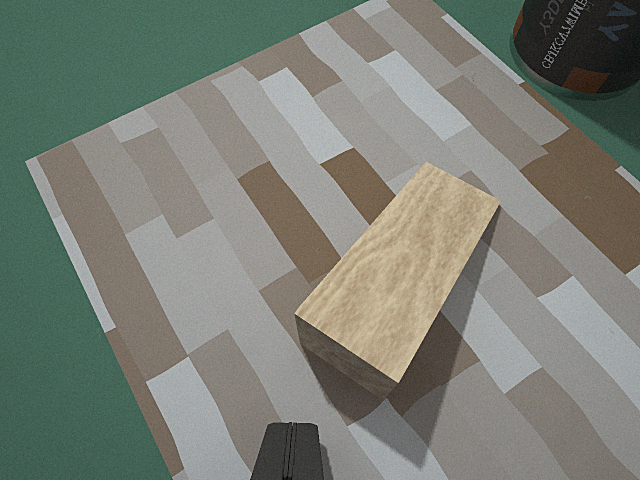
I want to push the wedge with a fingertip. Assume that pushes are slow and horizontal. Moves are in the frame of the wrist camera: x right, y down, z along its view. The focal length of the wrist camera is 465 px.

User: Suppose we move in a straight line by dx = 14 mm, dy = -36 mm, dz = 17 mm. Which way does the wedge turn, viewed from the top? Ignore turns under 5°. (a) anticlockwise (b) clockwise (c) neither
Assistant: b

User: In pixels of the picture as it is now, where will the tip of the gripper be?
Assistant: (333, 308)

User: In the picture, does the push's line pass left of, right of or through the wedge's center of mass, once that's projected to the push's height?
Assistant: Left of it
